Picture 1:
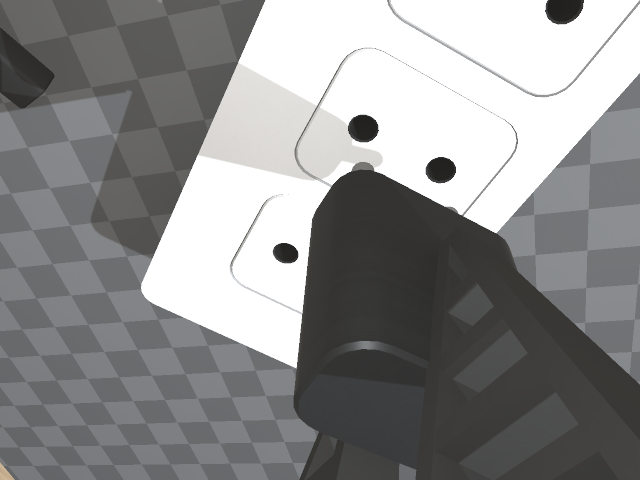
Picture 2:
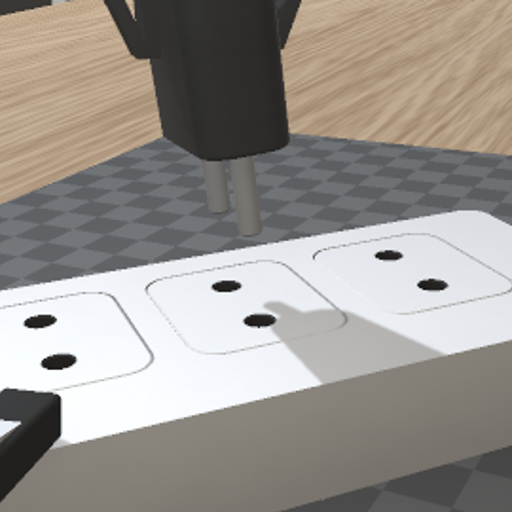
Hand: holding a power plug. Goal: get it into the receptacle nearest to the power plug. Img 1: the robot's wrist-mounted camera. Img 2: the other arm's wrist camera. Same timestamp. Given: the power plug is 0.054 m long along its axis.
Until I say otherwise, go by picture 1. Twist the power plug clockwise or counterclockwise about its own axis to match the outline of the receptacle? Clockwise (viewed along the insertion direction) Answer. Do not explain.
Counterclockwise
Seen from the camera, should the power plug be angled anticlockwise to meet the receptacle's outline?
Yes
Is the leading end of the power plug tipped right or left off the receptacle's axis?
Left
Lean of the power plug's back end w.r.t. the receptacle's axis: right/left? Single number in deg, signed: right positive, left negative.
5
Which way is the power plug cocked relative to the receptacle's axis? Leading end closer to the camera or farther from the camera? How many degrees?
1° farther
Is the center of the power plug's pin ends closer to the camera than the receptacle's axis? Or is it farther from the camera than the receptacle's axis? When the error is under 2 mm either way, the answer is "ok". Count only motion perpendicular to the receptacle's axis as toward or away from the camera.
ok
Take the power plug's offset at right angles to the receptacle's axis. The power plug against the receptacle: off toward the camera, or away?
away
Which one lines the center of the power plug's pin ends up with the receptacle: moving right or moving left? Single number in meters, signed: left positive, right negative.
0.001
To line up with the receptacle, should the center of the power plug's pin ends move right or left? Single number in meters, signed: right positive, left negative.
-0.001
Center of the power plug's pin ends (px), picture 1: (405,193)
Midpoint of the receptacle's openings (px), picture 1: (402,149)
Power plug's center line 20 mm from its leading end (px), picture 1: (413,256)
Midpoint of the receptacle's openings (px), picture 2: (242,302)
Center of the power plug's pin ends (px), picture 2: (235,222)
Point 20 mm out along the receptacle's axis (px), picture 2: (236,205)
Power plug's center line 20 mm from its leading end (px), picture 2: (219,113)
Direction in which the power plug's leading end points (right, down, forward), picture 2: [0.10, 0.85, 0.51]
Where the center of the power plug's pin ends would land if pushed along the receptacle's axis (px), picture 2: (240,300)
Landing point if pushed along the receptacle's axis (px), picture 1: (407,152)
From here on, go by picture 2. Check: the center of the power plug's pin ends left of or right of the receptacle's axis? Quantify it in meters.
0.000 m
